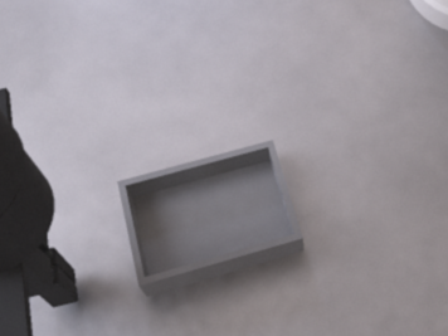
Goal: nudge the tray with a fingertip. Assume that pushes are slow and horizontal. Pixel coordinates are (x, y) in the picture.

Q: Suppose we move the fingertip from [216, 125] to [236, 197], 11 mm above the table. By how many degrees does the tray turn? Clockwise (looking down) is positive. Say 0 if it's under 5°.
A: 21
